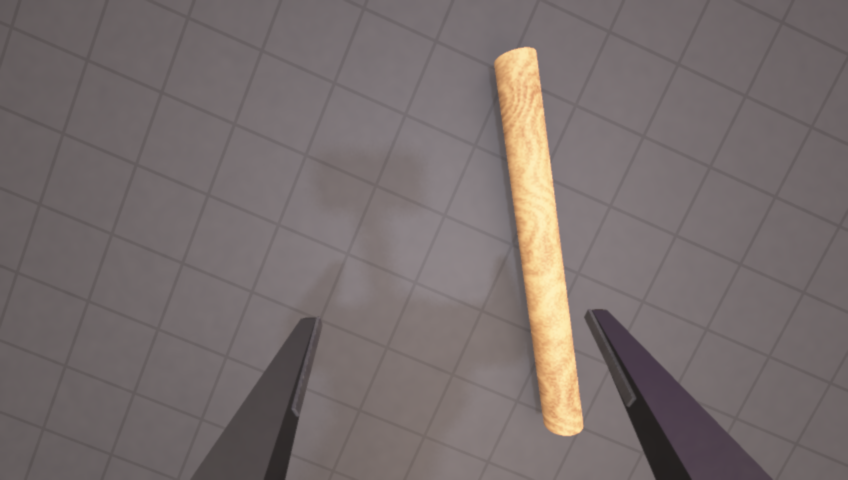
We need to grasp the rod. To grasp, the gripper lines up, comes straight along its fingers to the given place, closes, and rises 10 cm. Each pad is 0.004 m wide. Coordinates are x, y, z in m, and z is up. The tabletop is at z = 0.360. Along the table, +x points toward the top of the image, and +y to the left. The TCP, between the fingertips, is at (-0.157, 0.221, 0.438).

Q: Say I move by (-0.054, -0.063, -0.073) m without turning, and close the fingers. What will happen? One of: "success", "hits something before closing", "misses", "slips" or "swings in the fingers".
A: success

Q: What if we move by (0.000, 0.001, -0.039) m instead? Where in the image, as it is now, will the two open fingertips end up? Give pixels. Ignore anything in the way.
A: (346, 289) and (535, 283)

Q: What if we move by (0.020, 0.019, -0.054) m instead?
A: (314, 238) and (486, 233)
